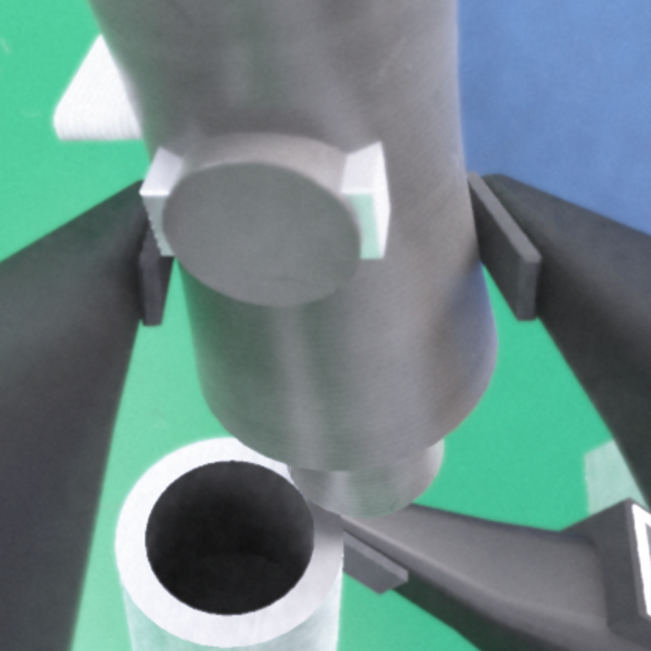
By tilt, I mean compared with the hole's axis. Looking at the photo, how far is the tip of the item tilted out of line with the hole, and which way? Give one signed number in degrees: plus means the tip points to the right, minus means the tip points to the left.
10°
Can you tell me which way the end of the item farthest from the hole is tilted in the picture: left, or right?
Left
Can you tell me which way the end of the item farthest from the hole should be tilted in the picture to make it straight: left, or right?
Right
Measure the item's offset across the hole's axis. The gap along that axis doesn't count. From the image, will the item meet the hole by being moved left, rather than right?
Yes
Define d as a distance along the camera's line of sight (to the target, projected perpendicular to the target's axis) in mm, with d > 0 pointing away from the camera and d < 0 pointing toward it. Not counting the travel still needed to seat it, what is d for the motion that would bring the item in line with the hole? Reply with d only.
-8
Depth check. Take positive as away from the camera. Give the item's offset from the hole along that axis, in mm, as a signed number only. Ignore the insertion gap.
+8
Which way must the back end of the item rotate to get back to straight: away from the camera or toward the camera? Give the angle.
Away from the camera, 3°
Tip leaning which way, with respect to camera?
Away from the camera.
